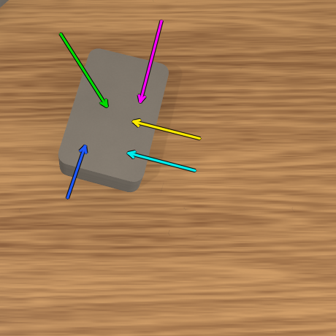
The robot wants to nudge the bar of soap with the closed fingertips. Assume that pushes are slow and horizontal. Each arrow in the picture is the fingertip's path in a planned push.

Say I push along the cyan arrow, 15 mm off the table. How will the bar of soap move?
It slides, and turns clockwise by about 30° (seen from above).
